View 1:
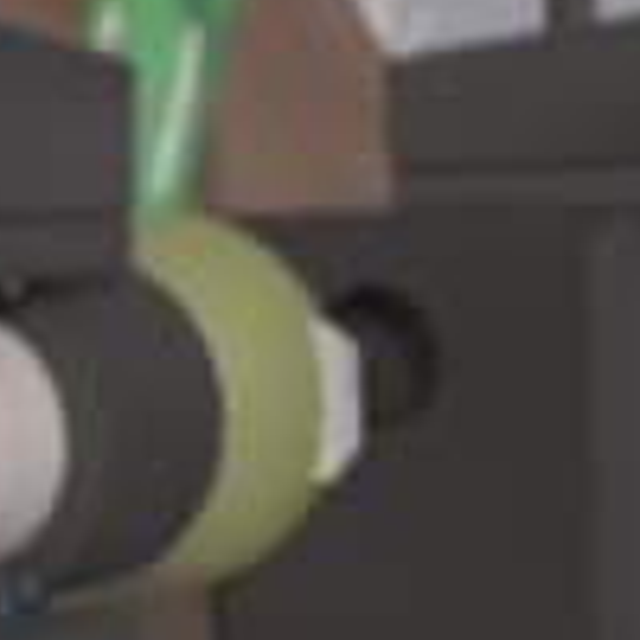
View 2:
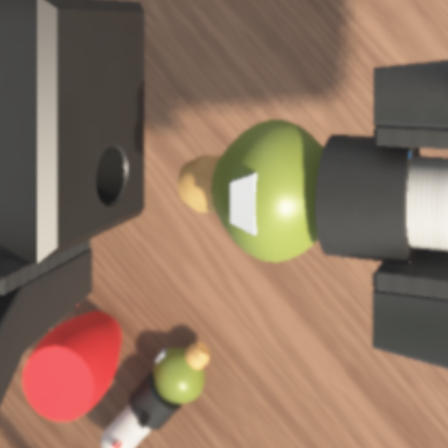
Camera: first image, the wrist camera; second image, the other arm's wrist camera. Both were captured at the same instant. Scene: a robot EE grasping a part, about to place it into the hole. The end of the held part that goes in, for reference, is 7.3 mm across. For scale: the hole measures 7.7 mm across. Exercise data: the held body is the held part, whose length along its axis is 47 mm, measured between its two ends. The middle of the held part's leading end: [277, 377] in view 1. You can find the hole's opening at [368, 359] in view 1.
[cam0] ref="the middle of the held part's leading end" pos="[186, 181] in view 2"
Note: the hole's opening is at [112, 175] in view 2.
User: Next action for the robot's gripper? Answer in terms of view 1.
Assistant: It's lined up and straight, so slide it straight in.
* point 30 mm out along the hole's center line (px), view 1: [82, 414]
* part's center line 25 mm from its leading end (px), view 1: [6, 429]
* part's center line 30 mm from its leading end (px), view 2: [421, 201]
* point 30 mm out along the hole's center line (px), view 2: [327, 193]
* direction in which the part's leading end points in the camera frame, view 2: [-0.93, 0.00, 0.38]
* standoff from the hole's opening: 11.1 mm
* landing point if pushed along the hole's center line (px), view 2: [112, 175]
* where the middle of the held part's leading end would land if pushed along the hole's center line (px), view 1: [368, 359]
